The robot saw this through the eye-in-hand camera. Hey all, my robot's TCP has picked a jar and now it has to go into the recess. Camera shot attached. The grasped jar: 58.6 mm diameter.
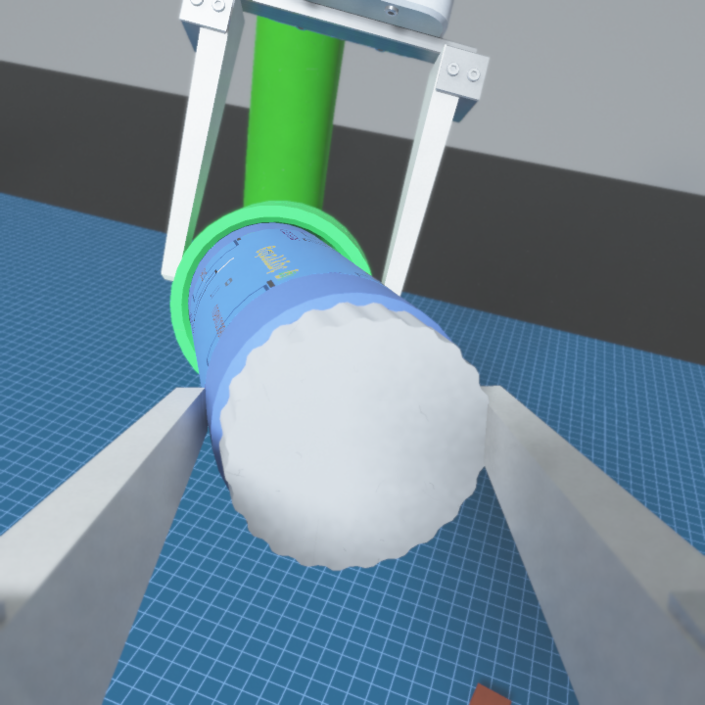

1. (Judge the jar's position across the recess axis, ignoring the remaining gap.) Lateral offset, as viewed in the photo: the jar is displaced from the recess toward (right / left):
Left
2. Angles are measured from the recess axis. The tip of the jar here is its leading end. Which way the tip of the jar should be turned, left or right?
It should be turned to the right.
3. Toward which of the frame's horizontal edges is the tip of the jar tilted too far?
Toward the top edge
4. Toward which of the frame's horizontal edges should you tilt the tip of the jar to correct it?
Toward the bottom edge
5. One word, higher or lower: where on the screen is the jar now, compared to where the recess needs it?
higher
